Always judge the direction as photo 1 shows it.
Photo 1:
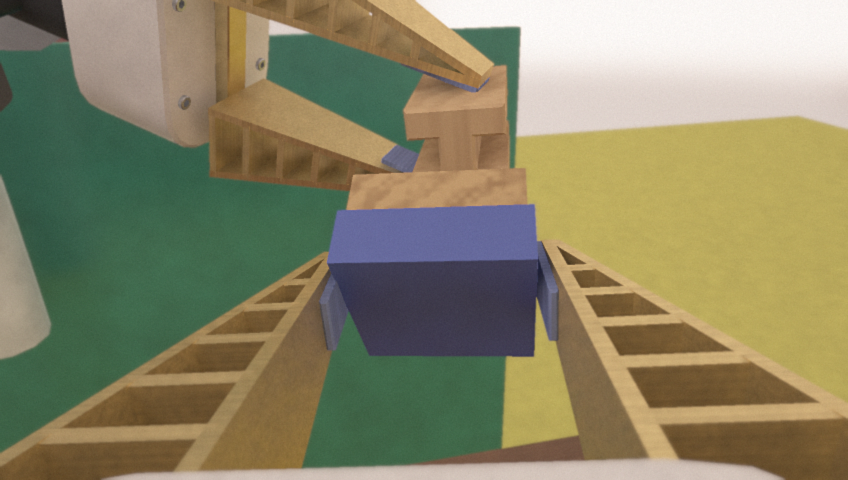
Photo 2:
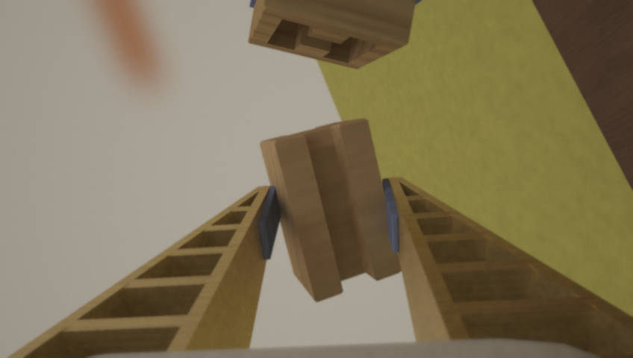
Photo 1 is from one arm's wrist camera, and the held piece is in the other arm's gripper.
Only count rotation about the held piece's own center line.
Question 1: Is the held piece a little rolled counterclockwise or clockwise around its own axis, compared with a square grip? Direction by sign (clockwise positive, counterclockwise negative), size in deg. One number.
-20
